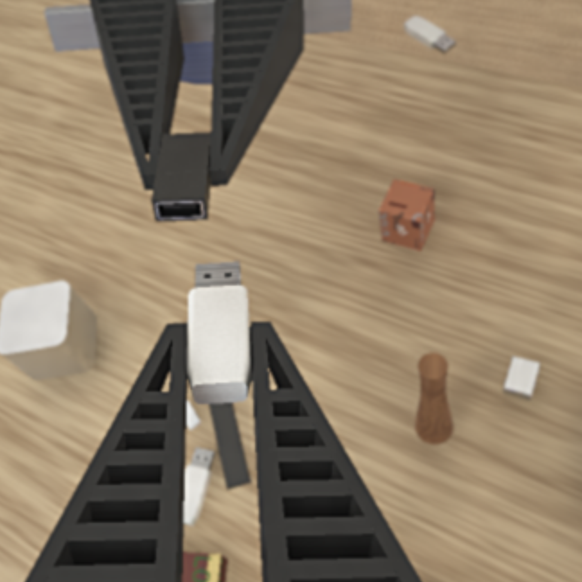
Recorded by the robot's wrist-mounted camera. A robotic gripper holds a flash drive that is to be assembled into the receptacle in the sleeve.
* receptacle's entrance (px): (179,210)
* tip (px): (218,268)
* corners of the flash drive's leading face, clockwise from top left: (195,263), (239,260), (240,273), (197,276)
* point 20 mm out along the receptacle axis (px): (173,256)
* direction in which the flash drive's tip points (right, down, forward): [-0.04, -0.67, 0.74]
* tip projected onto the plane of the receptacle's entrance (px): (221,214)
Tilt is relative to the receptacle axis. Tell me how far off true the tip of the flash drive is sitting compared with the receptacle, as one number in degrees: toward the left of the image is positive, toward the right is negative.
2°
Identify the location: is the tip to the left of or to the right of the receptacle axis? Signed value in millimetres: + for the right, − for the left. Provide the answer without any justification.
+12.3
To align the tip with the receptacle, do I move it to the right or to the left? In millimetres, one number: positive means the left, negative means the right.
+12.3
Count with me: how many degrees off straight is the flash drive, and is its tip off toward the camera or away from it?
5 degrees, away from the camera.
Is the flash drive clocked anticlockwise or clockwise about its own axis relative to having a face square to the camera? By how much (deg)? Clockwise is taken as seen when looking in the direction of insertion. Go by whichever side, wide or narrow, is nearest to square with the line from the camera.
anticlockwise, 4 deg
